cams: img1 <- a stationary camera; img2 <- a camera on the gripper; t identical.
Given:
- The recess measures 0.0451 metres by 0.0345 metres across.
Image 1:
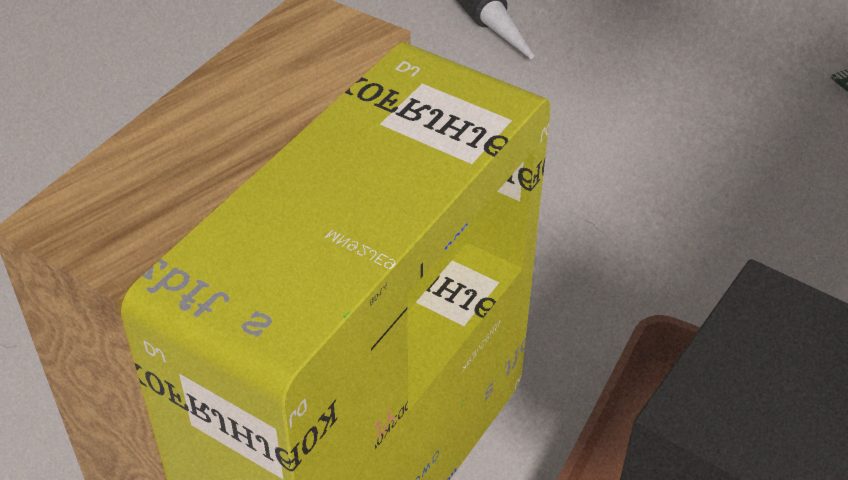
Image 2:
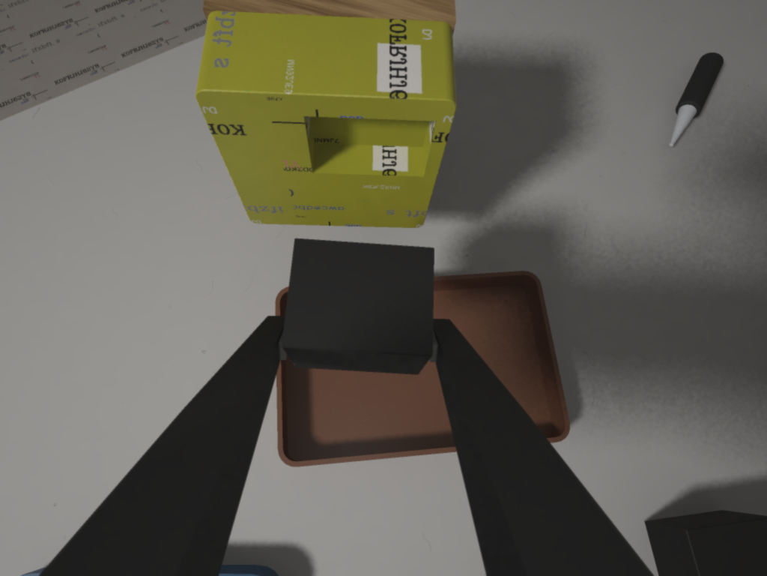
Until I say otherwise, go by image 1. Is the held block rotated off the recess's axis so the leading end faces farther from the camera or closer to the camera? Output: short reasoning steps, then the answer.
If it were straight, the held block would be seen about 82° from end-on
It's seen about 81° from end-on
Its tail end leans 82 - 81 = 1° closer to the camera, so its leading end points farther from the camera
=> Farther

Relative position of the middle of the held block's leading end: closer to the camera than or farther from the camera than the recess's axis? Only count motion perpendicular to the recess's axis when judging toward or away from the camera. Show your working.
Image 1: leading end at (678, 392), recess at (471, 279)
Image 2: leading end at (364, 262), recess at (369, 149)
Let g be the gap along the axis, d the offset away from image 1's camera, and s the offset downward in image 1
s ≈ 2.4 mm
In image 1 it looks 42.5 mm out along the axis: 0.95 g + 0.33 d = 42.5
In image 2 it looks -1.2 mm across the axis (right is positive): 0.6 d - 0.8 s = -1.2
Solving: g = 44.3 mm, d = 1.2 mm
=> Farther

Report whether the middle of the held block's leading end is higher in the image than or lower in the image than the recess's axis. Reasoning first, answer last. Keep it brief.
Leading end at (678, 392), recess at (471, 279)
Gap along the axis ≈ 44.5 mm
Pushed straight in, it lands at (468, 291)
Its miss has a component of 12.3 px down in the image
Scale that way ≈ 5.14 px/mm
Offset = 12.3 / 5.14 = 2.4 mm
=> Lower

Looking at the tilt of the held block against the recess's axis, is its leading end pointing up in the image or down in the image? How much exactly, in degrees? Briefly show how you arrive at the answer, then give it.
Leading end at (678, 392)
30 mm back along its center line: (837, 476)
If it were straight, that would be at (840, 470)
The difference has a component of 6.6 px down in the image
At about 5.85 px/mm, that's 6.6 / 5.85 = 1.1 mm
Its tail end leans asin(1.1 / 30) = 2° that way, so its leading end points up in the image
=> Up, 2°
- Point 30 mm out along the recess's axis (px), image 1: (610, 345)
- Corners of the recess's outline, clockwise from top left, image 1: (534, 148), (523, 268), (408, 411), (407, 293)
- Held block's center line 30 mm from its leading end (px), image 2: (358, 347)
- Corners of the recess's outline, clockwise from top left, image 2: (303, 116), (436, 121), (423, 176), (312, 172)
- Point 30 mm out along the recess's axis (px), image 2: (368, 221)
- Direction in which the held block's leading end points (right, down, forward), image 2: [0.05, -0.94, 0.33]
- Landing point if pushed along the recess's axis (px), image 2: (366, 153)
